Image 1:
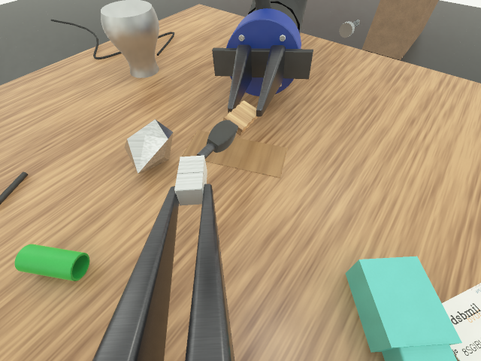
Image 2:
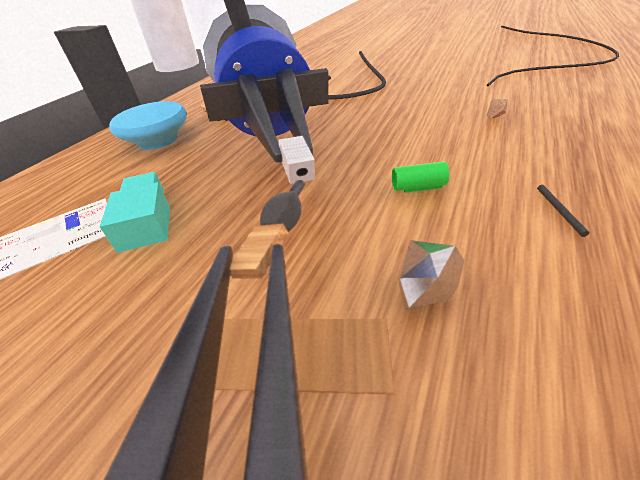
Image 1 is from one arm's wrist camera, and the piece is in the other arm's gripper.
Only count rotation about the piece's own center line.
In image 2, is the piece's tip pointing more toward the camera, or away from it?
Away

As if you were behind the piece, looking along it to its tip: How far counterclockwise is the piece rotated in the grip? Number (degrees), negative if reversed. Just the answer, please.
21
